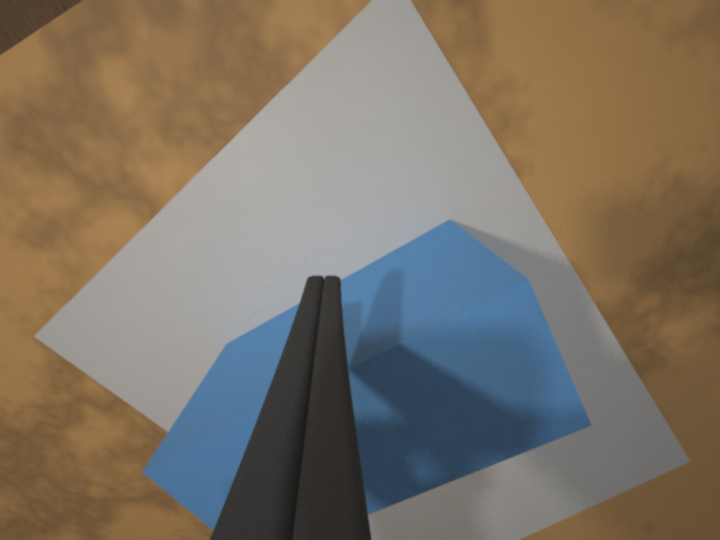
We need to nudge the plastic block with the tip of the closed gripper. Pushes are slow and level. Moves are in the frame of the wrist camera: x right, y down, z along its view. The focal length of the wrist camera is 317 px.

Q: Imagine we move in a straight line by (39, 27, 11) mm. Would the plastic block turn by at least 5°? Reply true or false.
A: true

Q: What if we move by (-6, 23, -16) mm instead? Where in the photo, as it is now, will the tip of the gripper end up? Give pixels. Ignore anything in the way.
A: (295, 371)
